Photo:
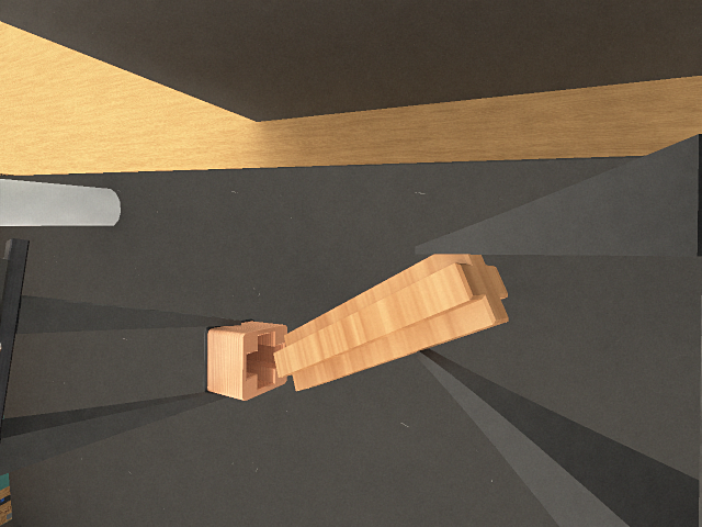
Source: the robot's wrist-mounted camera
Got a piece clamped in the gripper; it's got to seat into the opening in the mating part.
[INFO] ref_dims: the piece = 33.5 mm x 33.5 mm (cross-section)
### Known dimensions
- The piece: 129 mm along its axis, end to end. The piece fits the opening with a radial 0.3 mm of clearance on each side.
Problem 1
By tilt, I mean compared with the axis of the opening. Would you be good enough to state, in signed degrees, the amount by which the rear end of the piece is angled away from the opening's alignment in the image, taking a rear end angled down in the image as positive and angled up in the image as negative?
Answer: -19°
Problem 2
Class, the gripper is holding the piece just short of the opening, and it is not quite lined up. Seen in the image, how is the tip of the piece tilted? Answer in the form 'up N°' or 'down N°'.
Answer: down 19°
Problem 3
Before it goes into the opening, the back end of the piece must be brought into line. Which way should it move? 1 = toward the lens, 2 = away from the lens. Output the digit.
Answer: 2
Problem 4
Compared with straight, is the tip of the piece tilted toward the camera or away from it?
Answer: The tip is tilted 22° away from the camera.
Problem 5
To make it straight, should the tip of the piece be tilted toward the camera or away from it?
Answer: The tip should be tilted 22° toward the camera.
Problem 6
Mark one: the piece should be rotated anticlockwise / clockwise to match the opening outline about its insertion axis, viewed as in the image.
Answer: anticlockwise
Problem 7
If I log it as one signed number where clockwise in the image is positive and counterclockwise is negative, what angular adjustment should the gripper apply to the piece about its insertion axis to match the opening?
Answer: -5°
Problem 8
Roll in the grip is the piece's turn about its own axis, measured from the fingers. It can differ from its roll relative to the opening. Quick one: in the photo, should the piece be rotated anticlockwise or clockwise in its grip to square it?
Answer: It should be rotated anticlockwise in its grip.
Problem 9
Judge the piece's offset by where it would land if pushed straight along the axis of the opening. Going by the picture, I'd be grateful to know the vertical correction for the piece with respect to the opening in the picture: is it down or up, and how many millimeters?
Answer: Down, 3 mm
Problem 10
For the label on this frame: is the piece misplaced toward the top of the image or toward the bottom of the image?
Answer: Top
